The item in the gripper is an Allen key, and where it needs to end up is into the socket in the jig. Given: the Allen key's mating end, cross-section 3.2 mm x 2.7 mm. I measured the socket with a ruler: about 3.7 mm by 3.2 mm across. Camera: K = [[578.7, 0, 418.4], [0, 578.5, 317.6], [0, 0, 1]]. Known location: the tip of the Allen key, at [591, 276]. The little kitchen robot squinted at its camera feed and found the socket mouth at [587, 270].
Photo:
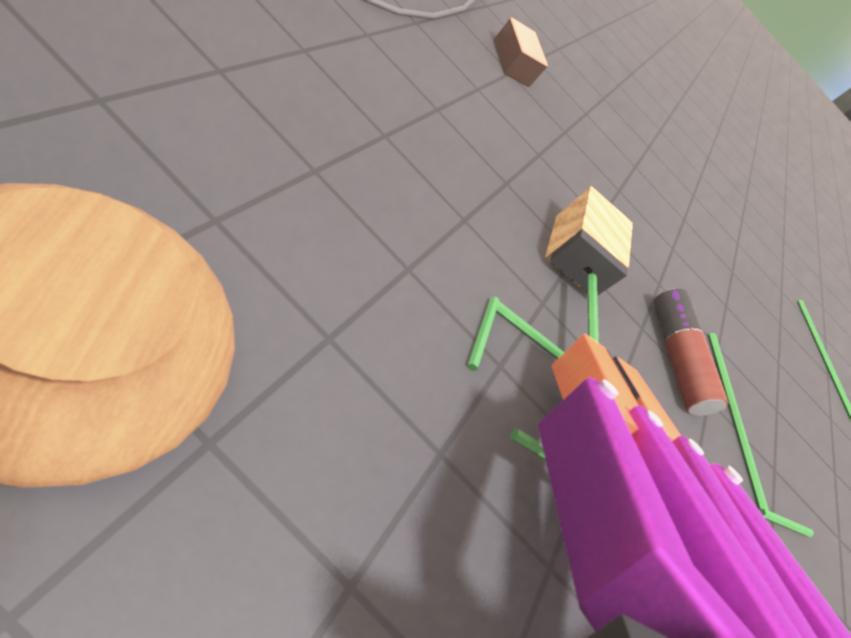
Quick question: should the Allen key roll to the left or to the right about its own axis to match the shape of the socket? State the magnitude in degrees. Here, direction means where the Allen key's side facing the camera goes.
Unclear from this view: somewhere between 6 deg left and 26 deg right. I'd look again from closer, or from another side.
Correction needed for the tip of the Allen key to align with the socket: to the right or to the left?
Left
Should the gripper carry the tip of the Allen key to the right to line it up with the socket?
No
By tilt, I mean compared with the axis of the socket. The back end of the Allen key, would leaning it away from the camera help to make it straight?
No
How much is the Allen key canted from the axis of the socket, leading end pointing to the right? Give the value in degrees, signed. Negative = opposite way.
-7
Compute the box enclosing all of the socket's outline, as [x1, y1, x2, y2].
[582, 266, 592, 274]
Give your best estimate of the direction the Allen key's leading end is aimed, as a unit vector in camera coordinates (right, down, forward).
[0.19, -0.71, 0.68]
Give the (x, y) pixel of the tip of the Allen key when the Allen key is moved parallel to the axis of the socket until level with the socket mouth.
[592, 270]
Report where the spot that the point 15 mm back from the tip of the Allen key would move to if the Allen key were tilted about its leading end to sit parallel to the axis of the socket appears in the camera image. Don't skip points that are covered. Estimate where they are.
[587, 303]
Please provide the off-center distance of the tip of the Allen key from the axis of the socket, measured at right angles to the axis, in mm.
2
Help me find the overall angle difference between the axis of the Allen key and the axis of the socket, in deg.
8
